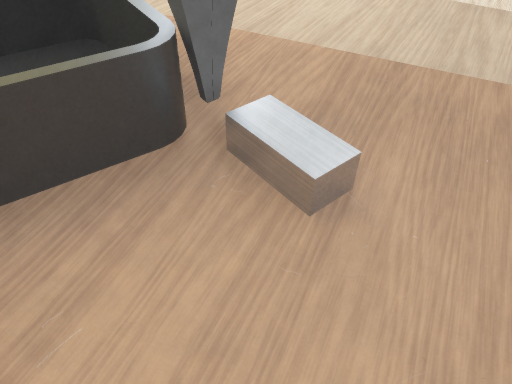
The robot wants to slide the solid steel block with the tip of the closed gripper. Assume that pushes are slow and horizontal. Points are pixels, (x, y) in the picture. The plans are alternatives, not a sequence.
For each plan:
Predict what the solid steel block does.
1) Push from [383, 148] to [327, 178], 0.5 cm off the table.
It slides, and turns clockwise by about 20° (seen from above).
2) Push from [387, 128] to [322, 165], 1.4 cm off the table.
It slides, and turns clockwise by about 25° (seen from above).
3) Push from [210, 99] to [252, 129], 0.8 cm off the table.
It slides along with almost no turn.
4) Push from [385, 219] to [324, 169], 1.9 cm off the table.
It slides along with almost no turn.
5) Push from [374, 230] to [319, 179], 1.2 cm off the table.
It slides along with almost no turn.
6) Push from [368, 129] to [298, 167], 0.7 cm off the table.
It slides, and turns clockwise by about 30° (seen from above).
